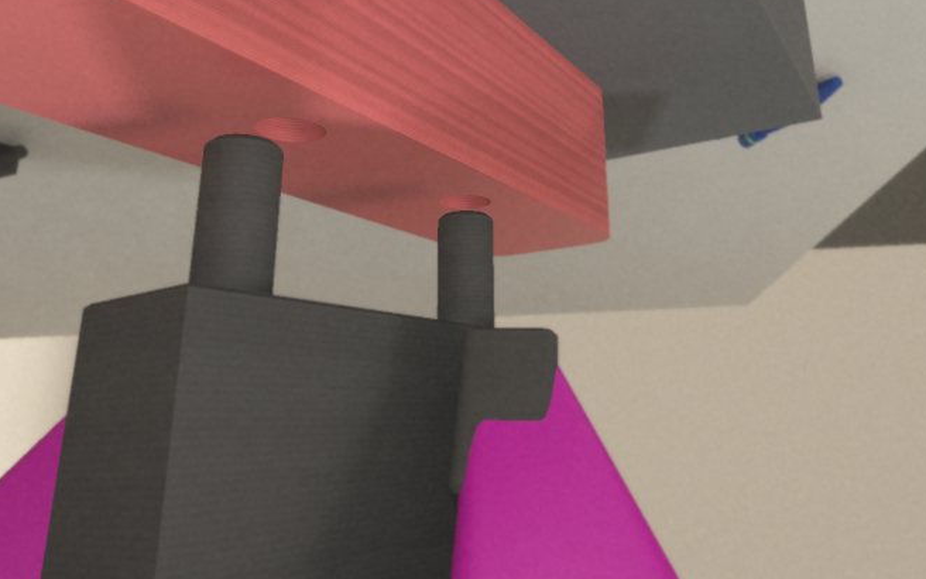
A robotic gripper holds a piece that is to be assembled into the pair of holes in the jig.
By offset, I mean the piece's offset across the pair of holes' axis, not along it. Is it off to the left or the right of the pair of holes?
left

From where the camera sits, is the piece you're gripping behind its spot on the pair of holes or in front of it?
In front

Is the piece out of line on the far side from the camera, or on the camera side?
On the camera side, 8.3 mm.
